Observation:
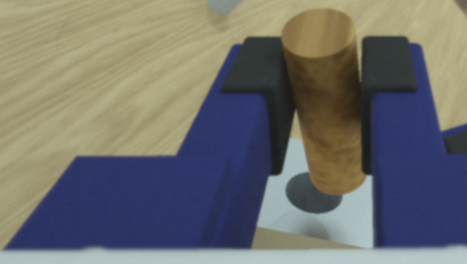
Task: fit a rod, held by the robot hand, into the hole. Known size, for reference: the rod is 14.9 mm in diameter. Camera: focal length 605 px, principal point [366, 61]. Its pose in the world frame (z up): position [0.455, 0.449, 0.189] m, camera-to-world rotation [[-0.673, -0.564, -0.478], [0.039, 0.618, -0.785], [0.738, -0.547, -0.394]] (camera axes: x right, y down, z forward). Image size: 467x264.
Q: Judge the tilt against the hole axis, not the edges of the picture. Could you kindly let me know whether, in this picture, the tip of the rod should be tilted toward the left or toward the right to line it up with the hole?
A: The tip should be tilted toward the left.
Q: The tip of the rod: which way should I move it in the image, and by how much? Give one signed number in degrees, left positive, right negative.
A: 13°
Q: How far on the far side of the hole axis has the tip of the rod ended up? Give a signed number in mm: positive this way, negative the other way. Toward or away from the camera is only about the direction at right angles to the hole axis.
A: -4
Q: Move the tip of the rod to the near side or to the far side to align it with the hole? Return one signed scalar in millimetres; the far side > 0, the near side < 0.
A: 4
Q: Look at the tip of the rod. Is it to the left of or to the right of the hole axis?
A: Right
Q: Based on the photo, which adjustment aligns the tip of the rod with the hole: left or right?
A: Left
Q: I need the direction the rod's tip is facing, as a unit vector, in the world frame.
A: [-0.78, -0.10, -0.62]
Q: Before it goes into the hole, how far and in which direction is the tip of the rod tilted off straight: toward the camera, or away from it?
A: 14° away from the camera
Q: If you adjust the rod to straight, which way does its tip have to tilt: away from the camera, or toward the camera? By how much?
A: Toward the camera, 14 degrees
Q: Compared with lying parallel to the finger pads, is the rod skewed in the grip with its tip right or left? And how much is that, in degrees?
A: Right, 3 degrees
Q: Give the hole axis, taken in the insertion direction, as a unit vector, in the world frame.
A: [-0.59, 0.11, -0.80]
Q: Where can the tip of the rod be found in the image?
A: [338, 170]
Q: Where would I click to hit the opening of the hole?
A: [314, 192]
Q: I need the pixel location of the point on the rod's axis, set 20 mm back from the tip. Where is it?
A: [331, 118]
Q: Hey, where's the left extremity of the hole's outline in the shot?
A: [285, 186]
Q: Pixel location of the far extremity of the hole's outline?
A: [318, 172]
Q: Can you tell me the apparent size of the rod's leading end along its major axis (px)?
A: 59 px
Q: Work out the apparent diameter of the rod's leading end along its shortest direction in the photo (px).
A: 48 px
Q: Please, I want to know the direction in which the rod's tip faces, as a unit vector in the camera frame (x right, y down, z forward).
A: [0.06, 0.72, 0.69]
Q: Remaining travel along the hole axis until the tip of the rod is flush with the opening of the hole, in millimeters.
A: 13 mm
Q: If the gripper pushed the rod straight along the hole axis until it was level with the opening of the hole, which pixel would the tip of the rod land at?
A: [330, 206]
